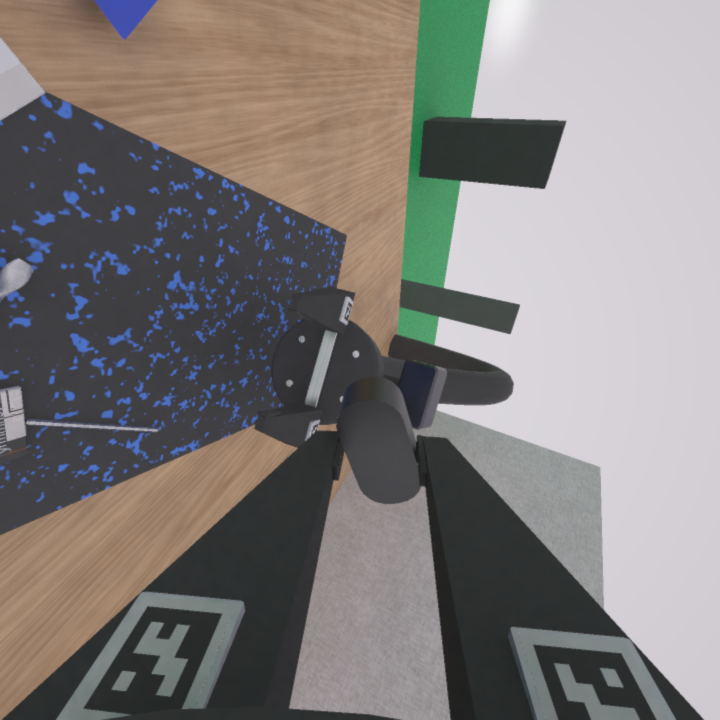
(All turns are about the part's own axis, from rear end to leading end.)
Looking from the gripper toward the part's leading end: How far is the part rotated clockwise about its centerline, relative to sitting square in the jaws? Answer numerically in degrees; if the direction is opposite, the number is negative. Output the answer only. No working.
-18
